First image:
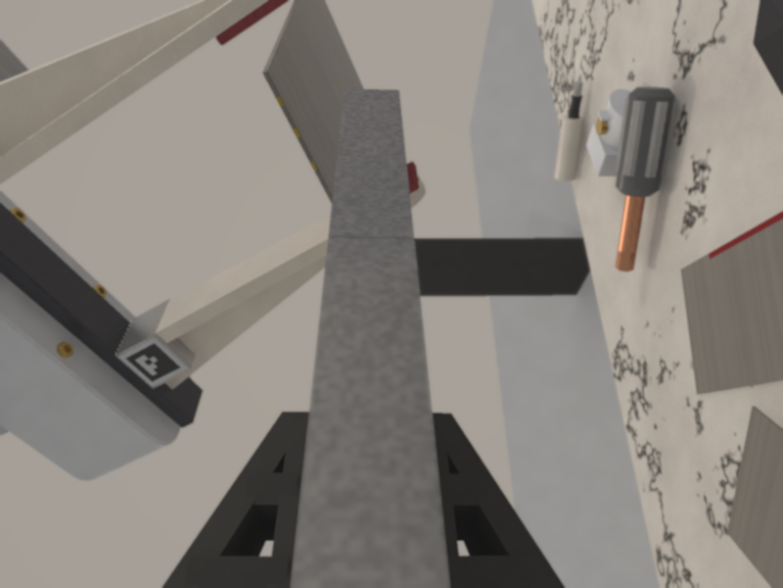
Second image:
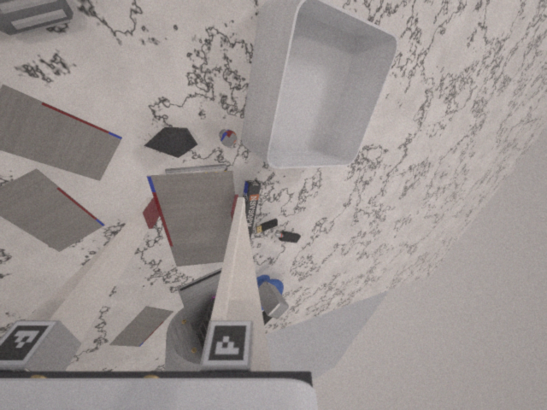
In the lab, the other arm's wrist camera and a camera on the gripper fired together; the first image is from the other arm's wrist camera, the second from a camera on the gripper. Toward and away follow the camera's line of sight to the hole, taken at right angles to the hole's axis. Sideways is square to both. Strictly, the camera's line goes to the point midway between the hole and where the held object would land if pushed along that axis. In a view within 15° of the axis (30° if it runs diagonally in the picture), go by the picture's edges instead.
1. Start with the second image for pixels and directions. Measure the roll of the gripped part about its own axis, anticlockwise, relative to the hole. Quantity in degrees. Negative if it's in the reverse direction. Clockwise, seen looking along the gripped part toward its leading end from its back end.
-24
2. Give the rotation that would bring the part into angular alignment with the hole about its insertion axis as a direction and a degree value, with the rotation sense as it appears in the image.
anticlockwise 24 deg
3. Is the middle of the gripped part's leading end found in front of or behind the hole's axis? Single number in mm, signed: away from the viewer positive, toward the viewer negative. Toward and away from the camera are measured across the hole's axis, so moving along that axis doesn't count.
-5.2
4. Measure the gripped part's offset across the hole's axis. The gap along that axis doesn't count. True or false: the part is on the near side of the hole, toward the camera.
True
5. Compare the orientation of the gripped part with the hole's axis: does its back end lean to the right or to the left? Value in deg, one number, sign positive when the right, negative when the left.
0
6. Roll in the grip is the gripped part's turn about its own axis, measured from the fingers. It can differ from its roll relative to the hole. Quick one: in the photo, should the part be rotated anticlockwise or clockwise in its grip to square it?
It should be rotated clockwise in its grip.
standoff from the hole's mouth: 21.8 mm
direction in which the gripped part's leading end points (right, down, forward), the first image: [0.02, 0.60, -0.80]
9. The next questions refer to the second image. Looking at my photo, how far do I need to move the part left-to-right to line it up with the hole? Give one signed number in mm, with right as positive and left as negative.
-1.2 mm
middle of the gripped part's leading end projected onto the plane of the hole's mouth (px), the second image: (213, 279)
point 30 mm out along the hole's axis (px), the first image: (369, 193)
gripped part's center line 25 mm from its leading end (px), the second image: (205, 241)
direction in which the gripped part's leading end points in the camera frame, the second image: [-0.01, 0.81, 0.58]
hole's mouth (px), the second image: (211, 275)
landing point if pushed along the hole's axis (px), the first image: (332, 284)
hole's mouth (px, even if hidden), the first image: (368, 285)
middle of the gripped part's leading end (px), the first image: (338, 213)
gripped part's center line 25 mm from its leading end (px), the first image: (344, 154)
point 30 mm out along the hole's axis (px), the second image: (205, 252)
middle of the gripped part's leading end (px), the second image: (209, 263)
